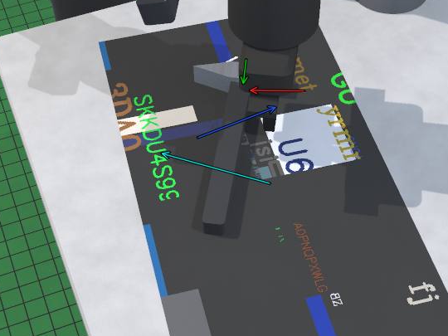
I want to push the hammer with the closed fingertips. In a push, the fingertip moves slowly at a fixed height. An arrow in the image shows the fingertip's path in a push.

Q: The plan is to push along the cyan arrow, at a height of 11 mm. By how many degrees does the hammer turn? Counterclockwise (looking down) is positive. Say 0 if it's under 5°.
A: -37

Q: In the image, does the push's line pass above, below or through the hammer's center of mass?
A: Below it

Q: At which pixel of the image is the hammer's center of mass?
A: (243, 87)

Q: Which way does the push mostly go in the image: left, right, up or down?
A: left

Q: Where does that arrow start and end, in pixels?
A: From (269, 183) to (162, 153)
